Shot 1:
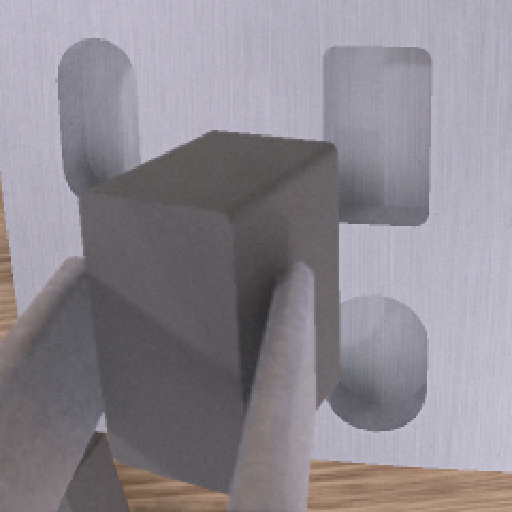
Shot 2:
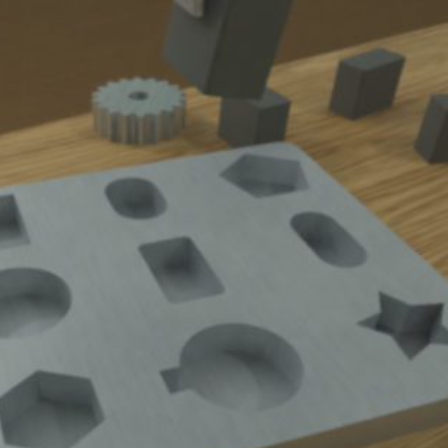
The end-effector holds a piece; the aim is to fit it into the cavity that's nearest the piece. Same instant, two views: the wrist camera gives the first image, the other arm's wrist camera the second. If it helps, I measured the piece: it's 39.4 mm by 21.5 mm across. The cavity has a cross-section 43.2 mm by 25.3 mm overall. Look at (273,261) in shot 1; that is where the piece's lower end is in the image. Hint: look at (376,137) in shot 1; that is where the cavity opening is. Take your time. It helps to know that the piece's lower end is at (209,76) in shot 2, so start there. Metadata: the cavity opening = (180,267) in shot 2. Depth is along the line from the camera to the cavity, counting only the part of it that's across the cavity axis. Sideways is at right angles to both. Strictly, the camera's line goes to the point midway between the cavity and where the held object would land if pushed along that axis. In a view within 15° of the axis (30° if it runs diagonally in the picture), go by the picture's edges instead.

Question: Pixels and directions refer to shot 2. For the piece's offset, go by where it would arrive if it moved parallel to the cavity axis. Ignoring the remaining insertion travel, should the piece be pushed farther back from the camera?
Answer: No.
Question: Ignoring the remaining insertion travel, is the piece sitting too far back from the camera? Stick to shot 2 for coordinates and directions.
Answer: Yes.
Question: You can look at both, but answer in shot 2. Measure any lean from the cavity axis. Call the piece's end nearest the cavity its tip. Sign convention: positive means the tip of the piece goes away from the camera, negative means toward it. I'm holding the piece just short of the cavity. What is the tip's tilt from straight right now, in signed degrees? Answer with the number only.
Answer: -6
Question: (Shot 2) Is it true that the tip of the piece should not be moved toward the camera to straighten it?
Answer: Yes
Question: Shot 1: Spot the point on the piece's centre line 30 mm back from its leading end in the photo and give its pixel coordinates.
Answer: (169,347)
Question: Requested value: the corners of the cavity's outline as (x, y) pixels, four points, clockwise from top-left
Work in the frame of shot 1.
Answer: (322,44), (432,47), (428,227), (324,222)
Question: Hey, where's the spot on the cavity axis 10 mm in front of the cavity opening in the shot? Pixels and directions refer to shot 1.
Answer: (370,148)
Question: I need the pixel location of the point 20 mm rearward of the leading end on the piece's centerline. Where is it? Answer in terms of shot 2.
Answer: (226,12)
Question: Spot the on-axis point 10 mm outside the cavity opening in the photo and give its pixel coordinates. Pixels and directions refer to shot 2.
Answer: (181,248)
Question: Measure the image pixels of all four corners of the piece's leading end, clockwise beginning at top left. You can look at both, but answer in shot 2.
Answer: (160,54), (213,60), (263,101), (203,95)
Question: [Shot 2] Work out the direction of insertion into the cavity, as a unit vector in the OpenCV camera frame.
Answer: [0.02, 0.72, 0.70]
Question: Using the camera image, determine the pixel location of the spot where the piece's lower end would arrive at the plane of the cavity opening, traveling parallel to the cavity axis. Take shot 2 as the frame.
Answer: (192,265)
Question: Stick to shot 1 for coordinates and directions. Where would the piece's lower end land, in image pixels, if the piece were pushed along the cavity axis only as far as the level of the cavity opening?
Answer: (353,135)
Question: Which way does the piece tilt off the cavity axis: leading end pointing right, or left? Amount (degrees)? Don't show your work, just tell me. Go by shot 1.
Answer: Right, 10°
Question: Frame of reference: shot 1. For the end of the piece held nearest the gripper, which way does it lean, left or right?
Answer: left
